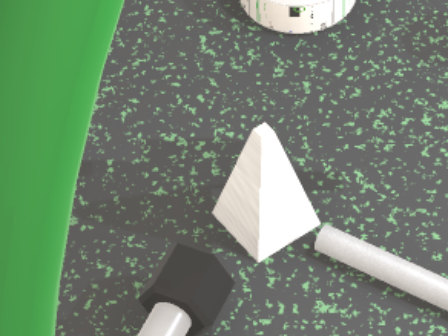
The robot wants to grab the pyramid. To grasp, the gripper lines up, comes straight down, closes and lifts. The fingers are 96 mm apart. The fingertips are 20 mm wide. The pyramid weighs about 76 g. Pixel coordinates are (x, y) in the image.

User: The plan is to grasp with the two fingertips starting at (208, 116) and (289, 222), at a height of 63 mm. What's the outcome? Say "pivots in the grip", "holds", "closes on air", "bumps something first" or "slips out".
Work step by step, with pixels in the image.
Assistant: Way in: clear.
The fingers overlap it by 22 mm from their tips.
Width at the pads: 19 mm
Once gripped, the pads press on it about 15° from head-on.
Weight: about 76 g
Center of mass: (265, 193), 7 mm horizontally from the middle of where it's gripped
The pads can hold that.
Answer: holds
